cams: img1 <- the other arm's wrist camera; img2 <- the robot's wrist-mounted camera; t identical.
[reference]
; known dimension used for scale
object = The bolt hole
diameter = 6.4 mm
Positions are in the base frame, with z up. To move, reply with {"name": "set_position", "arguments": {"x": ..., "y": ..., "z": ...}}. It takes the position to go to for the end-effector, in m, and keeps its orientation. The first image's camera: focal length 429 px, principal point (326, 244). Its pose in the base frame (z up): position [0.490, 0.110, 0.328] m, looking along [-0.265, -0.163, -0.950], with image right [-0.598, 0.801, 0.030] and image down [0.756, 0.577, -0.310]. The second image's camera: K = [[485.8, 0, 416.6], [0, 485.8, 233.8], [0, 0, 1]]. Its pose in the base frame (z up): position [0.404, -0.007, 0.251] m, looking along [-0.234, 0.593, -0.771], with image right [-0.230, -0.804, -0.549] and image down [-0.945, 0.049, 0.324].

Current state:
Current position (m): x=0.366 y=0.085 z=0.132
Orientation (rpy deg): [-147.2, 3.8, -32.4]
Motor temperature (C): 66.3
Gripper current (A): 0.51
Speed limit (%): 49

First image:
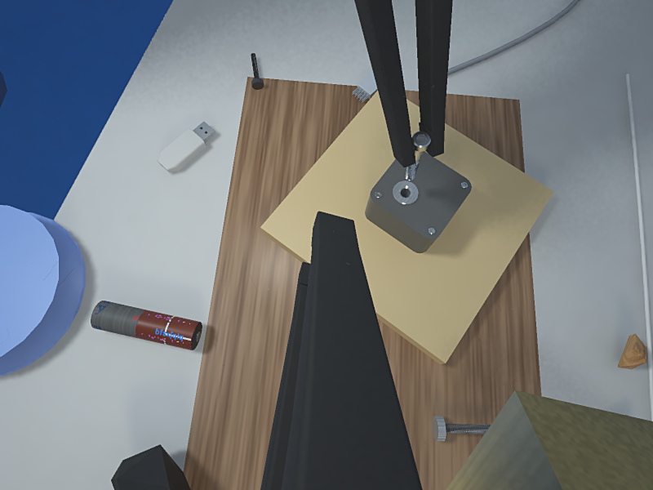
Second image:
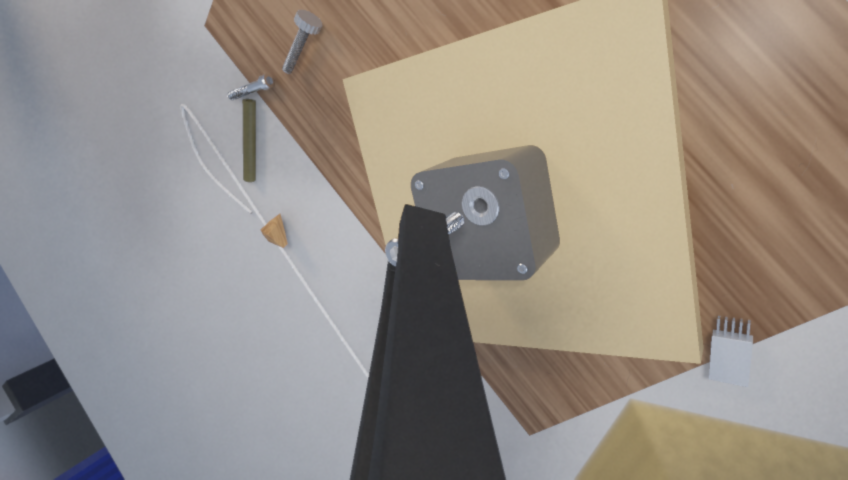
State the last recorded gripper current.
0.51 A

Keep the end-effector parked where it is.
{"name": "set_position", "arguments": {"x": 0.366, "y": 0.085, "z": 0.132}}

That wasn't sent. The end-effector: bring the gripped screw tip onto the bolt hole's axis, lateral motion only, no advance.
{"name": "set_position", "arguments": {"x": 0.365, "y": 0.087, "z": 0.132}}
